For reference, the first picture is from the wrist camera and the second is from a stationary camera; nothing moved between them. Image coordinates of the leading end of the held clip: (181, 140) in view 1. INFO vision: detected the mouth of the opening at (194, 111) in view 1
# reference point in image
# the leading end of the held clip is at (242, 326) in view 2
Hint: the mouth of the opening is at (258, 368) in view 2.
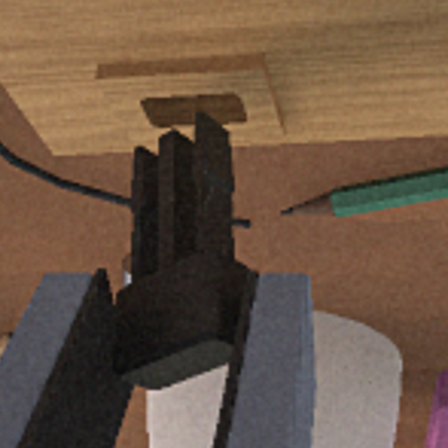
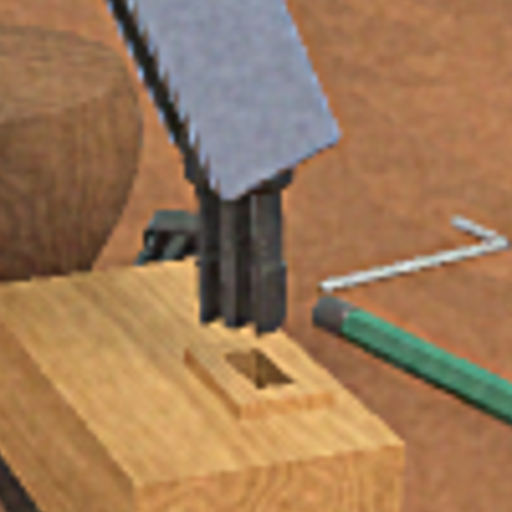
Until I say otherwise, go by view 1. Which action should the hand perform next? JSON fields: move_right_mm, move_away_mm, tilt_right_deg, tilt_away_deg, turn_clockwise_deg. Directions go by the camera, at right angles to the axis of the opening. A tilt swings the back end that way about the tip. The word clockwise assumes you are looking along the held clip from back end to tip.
{"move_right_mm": 1.5, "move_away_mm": 3.2, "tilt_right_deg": -7, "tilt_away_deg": 3, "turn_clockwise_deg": 26}

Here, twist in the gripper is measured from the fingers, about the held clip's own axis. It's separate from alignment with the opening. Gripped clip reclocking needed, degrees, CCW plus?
-32°
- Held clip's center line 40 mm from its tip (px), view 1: (182, 351)
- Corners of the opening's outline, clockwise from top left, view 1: (137, 98), (239, 92), (249, 122), (152, 128)
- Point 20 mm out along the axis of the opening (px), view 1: (181, 203)
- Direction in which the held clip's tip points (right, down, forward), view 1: [-0.11, -0.88, 0.45]
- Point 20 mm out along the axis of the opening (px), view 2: (260, 270)
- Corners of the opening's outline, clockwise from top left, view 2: (220, 353), (259, 348), (296, 383), (256, 389)
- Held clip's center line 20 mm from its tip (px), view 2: (239, 222)
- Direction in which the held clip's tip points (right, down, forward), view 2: [0.06, 0.93, 0.36]
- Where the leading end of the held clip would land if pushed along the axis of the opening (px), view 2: (241, 371)
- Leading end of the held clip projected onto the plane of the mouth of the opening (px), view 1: (187, 97)

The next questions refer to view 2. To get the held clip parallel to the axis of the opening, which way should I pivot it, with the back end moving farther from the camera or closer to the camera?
Closer
